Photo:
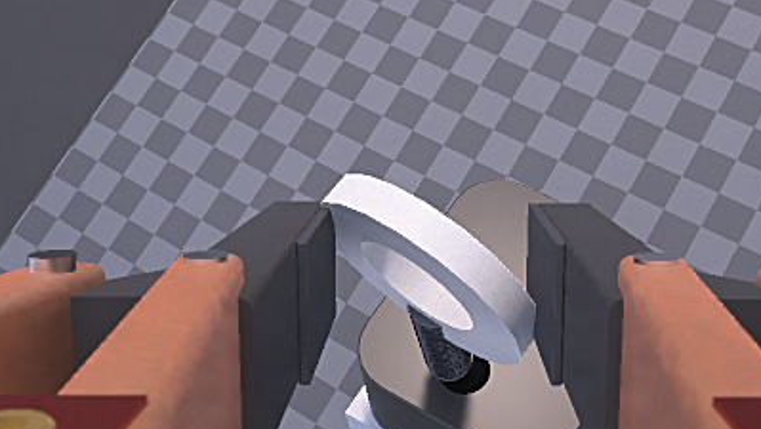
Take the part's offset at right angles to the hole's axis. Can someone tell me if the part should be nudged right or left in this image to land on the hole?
It should be nudged right.
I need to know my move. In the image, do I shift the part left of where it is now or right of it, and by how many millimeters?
Right of it, 3.0 mm
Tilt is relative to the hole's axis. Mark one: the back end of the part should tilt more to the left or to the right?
right
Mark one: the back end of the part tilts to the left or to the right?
left
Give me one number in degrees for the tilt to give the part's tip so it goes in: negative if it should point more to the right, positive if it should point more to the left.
+3°
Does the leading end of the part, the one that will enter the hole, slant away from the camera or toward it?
away
